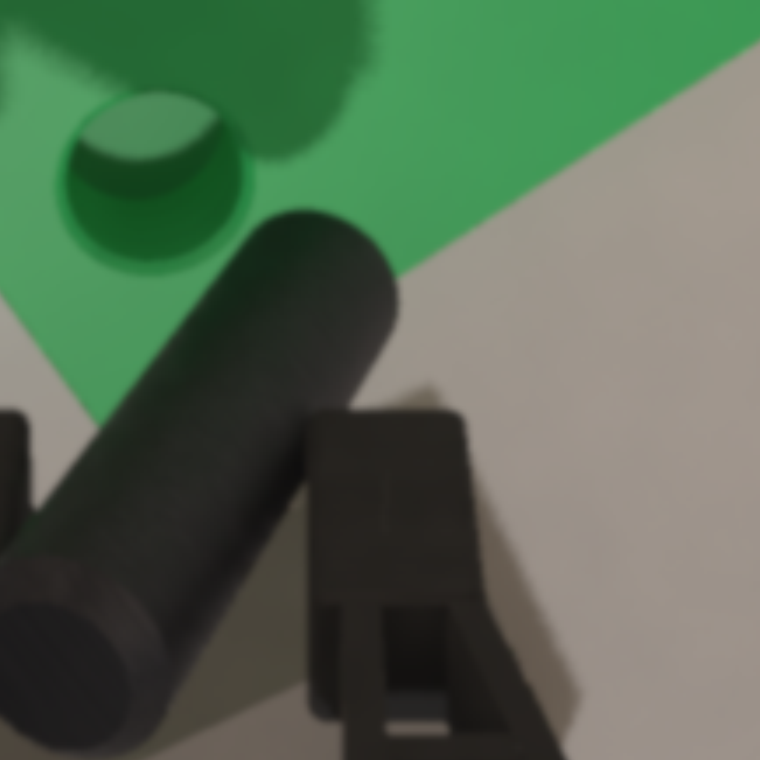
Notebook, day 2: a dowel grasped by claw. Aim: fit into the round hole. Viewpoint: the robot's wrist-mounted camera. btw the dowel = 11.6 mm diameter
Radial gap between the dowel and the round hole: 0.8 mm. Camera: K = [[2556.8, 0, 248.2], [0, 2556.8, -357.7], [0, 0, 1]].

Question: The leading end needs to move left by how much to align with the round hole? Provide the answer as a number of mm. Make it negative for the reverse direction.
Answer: +9.1

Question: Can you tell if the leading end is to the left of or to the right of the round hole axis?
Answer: Right

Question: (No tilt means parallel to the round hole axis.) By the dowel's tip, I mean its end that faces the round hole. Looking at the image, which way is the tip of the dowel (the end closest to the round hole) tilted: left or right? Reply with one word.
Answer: right

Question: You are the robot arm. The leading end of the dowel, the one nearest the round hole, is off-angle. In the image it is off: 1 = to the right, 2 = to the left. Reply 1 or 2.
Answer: 1

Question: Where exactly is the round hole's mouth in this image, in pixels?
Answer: (156, 182)

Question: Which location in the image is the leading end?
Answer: (323, 279)

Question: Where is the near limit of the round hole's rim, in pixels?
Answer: (130, 102)

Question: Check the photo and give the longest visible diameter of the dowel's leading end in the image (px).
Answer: 127 px

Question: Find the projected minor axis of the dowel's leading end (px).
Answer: 108 px

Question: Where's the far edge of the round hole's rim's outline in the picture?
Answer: (181, 261)

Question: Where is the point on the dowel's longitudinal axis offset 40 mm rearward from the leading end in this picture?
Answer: (93, 617)

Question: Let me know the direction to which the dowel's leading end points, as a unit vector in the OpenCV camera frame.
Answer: [0.33, -0.21, 0.92]

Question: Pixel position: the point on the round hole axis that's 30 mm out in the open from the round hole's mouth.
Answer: (206, 379)

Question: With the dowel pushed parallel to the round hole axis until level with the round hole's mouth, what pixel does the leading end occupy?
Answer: (281, 168)
